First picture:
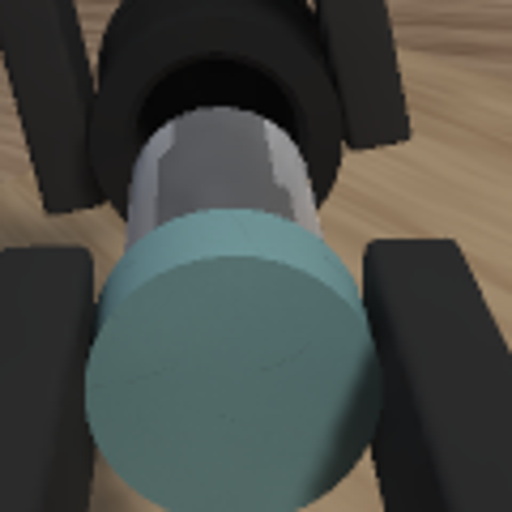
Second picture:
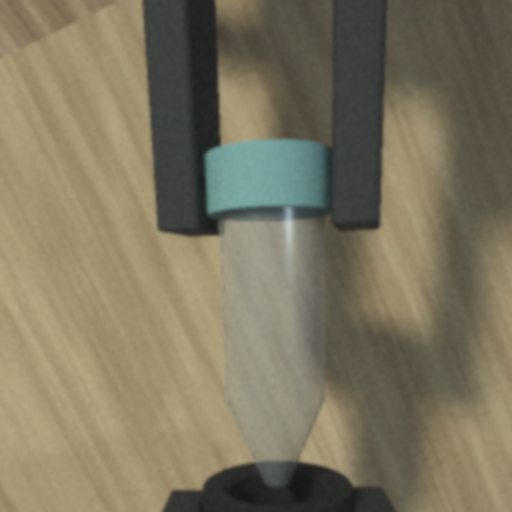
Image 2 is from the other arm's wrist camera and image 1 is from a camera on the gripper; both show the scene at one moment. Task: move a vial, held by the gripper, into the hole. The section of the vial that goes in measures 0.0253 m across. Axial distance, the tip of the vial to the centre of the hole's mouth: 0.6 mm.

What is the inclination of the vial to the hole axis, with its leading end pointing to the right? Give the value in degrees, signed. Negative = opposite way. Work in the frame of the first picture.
0
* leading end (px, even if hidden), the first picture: (216, 141)
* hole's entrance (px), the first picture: (216, 140)
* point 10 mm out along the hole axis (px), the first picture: (217, 161)
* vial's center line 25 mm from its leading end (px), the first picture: (220, 197)
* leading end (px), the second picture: (277, 482)
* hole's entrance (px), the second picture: (277, 484)
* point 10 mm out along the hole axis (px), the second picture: (276, 448)
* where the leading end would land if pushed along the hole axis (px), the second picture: (277, 484)
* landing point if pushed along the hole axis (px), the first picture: (216, 140)
